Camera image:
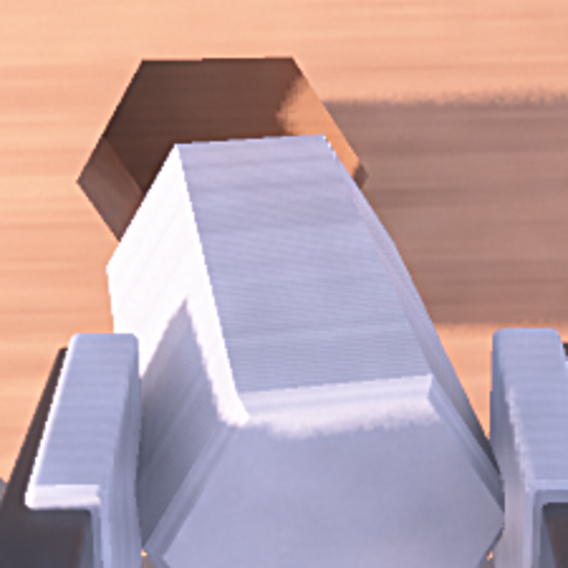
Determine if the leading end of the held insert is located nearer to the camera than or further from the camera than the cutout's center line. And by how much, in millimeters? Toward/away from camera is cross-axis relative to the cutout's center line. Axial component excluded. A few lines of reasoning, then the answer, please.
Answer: Leading end at x=250, y=248, cutout at x=222, y=178
Gap along the axis ≈ 7.0 mm
Pushed straight in, it lands at x=253, y=220
Its miss has a component of 37.7 px further from the camera
Scale that way ≈ 8.91 px/mm
Offset = 37.7 / 8.91 = 4.2 mm
Final answer: further, 4.2 mm

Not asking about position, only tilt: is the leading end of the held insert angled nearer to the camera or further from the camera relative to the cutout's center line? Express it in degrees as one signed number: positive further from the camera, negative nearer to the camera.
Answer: -1

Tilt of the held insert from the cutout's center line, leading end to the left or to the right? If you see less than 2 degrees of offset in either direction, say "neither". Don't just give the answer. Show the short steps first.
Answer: Leading end at x=250, y=248
30 mm back along its center line: x=299, y=409
If it were straight, that would be at x=236, y=401
The difference has a component of 63.4 px to the right
At about 12.01 px/mm, that's 63.4 / 12.01 = 5.3 mm
Its rear end leans asin(5.3 / 30) = 10° that way, so its leading end points to the left
Final answer: left

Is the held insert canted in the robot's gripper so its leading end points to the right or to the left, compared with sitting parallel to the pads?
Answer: left

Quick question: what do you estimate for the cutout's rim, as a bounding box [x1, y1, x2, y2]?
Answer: [83, 57, 360, 294]

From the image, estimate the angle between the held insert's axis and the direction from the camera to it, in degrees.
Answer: 28 degrees

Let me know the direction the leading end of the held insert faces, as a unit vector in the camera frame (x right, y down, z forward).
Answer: [-0.19, -0.36, 0.91]

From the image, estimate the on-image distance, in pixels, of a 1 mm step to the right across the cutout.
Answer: 9.8
